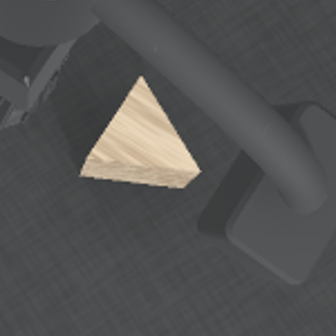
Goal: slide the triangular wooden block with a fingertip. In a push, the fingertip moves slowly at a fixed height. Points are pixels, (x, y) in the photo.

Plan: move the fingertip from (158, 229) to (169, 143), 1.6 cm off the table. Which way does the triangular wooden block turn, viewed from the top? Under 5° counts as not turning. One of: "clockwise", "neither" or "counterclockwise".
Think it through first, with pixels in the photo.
In the photo, it goes mostly up.
The center of mass is at (136, 145).
The push's line passes right of the center of mass.
Pushing up, right of the center of mass, turns it counterclockwise.
Answer: counterclockwise
